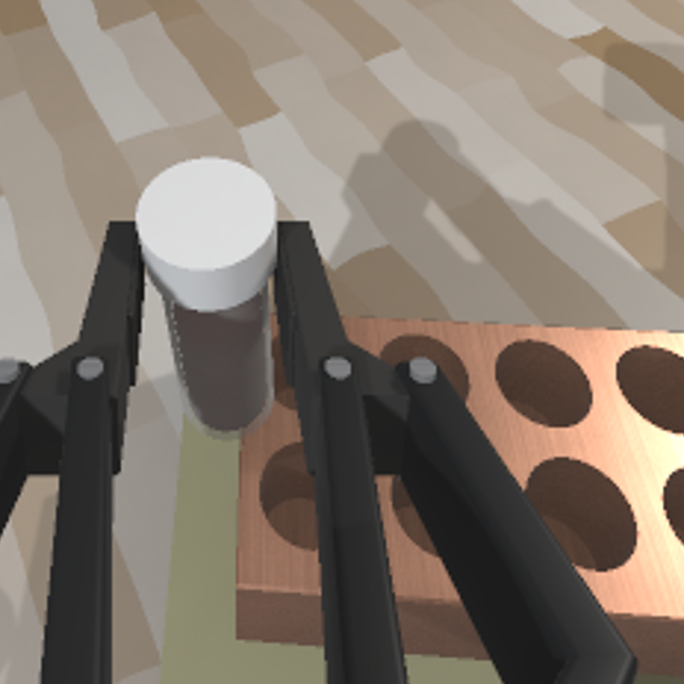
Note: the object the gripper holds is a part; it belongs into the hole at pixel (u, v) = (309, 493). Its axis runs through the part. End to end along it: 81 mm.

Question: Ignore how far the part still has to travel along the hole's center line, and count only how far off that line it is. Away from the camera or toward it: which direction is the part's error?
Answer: Away from the camera.

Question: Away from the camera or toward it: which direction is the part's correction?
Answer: Toward the camera.

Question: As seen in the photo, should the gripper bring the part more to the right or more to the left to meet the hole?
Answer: It should bring it more to the right.

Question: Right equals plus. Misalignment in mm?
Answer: -23.6 mm

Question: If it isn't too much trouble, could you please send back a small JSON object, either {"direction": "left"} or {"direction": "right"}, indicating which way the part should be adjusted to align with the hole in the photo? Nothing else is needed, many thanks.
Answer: {"direction": "right"}

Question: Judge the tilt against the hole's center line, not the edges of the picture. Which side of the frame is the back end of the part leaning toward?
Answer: Left

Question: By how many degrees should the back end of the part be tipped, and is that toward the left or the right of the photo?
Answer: 3°, toward the right.

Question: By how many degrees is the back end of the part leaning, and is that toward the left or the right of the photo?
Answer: 3°, toward the left.
